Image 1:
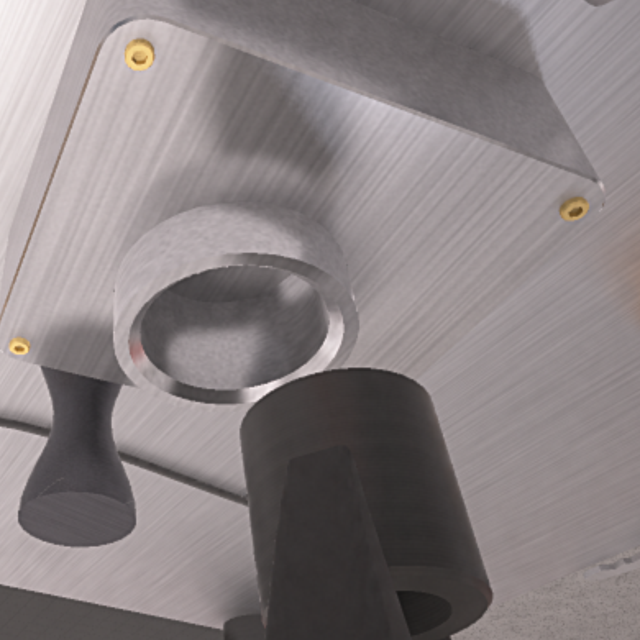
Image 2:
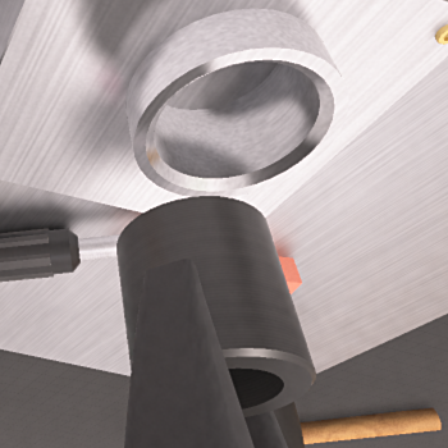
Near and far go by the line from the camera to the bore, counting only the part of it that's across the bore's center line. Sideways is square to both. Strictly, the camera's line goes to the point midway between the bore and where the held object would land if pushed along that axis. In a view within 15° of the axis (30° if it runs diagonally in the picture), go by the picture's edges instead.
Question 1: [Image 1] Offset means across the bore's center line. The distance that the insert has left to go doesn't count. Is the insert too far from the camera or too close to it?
Too close to the camera, by 4 mm.
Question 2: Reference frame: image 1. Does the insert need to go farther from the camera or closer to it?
Farther from the camera, by 4 mm.
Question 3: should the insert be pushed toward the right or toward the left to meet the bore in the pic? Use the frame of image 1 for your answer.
toward the left
